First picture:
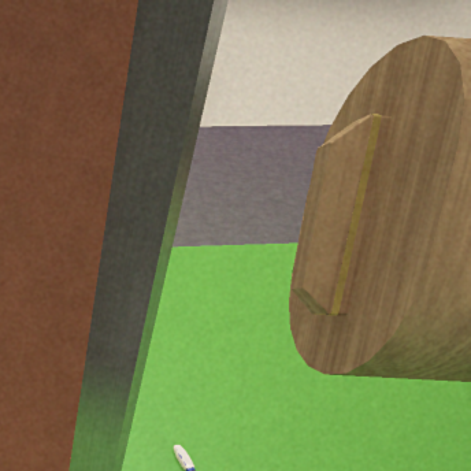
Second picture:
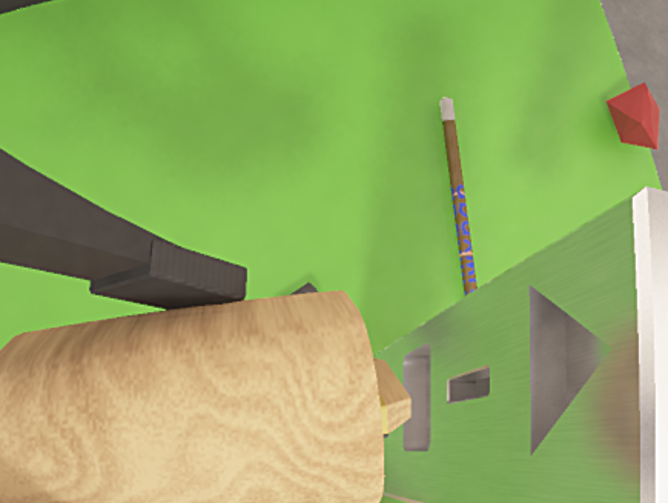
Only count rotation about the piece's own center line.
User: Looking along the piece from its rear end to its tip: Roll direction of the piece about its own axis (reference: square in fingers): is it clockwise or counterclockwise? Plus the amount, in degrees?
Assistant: 26 deg clockwise
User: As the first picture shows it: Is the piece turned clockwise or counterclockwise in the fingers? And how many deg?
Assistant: 26 deg counterclockwise
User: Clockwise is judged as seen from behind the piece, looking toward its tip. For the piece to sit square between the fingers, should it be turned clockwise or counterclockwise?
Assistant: counterclockwise
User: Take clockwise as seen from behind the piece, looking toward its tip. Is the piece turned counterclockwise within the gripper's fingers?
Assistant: no
